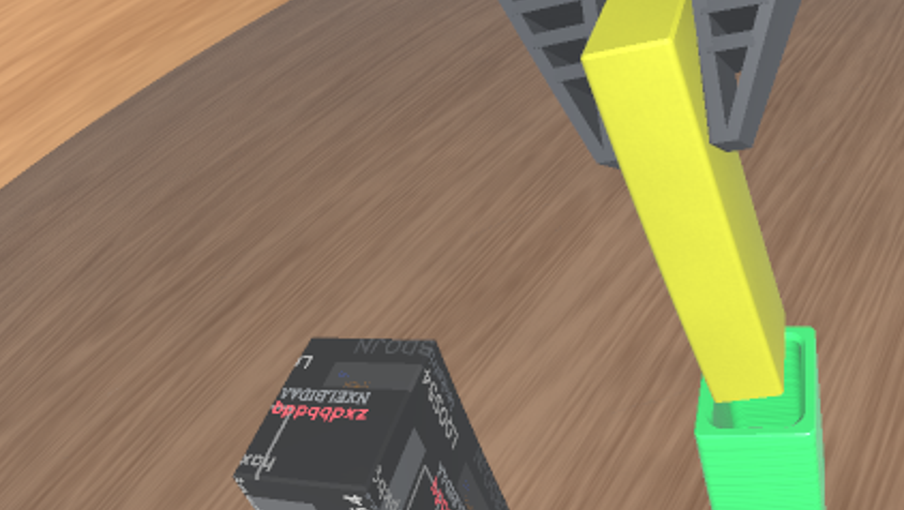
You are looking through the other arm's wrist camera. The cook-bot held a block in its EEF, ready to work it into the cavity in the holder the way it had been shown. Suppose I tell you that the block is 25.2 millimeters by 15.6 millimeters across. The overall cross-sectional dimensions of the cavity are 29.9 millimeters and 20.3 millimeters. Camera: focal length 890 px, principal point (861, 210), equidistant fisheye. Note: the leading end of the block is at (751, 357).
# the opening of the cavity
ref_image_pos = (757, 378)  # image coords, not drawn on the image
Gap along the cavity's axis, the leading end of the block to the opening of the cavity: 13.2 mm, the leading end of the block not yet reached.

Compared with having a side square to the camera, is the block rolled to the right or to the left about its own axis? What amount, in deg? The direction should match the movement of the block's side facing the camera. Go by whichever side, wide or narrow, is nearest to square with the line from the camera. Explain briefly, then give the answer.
Across its tip, its midline runs from (720, 361) to (782, 353)
Square to the camera, that would run from (720, 367) to (781, 346)
So it's rolled about 17° to the left
Answer: Left, 17°
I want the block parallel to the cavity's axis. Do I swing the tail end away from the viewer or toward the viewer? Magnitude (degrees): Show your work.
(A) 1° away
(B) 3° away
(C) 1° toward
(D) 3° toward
If it were straight, the block would be seen about 47° from end-on
It's seen about 44° from end-on
Its tail end leans 47 - 44 = 3° toward the viewer, so its tip points away from the viewer
Answer: B
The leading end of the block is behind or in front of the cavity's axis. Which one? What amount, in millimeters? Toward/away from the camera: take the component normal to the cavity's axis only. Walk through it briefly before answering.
Tip at (751, 357), cavity at (757, 378)
Gap along the axis ≈ 13.2 mm
Pushed straight in, it lands at (756, 398)
Its miss has a component of 20.4 px toward the viewer
Scale that way ≈ 2.98 px/mm
Offset = 20.4 / 2.98 = 6.8 mm
Answer: In front, 6.8 mm
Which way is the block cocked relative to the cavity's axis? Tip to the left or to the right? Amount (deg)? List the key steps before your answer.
Tip at (751, 357)
50 mm back along its center line: (689, 178)
If it were straight, that would be at (726, 162)
The difference has a component of 38.5 px to the left
At about 5.31 px/mm, that's 38.5 / 5.31 = 7.3 mm
Its tail end leans asin(7.3 / 50) = 8° that way, so its tip points to the right
Answer: Right, 8°
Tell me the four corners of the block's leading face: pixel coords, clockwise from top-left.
(723, 323), (783, 315), (781, 394), (716, 402)
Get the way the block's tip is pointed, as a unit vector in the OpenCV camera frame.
[0.15, 0.77, 0.62]
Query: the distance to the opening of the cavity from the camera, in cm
21.3 cm
